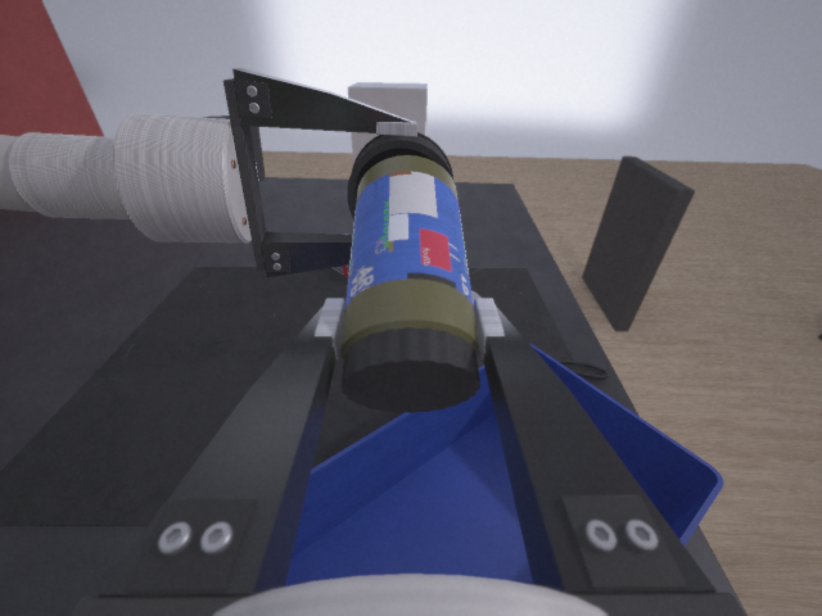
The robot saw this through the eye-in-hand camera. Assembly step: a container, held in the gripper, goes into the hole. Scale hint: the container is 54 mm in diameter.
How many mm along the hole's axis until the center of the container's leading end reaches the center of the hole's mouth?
Can't tell exactly at this size: about 25 to 51 mm. A closer look would help.

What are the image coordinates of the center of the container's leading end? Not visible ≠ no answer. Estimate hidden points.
(407, 198)

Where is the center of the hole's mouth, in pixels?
(401, 199)

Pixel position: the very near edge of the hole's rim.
(403, 148)

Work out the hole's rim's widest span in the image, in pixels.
96 px

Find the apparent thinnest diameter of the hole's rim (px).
94 px

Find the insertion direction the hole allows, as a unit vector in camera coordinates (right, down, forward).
[-0.01, -0.57, 0.82]

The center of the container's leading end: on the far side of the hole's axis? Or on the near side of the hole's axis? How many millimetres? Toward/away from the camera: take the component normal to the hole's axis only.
Near side, 12.2 mm

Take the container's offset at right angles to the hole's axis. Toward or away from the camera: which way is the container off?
Toward the camera

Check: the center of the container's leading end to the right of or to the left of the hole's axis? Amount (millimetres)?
Right, 3.2 mm

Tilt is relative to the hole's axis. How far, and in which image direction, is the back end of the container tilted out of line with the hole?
2.1° to the right

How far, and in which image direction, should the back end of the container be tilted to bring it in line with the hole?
2.1° to the left

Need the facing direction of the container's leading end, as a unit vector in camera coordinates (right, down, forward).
[-0.02, -0.82, 0.57]

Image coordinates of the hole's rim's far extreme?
(400, 243)

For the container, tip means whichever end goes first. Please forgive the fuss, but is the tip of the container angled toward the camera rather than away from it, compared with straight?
Yes

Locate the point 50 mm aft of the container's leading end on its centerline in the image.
(408, 267)

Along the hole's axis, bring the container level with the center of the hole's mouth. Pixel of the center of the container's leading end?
(407, 180)

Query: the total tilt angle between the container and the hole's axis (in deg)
20.9°

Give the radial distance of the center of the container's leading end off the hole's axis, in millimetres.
12.6 mm
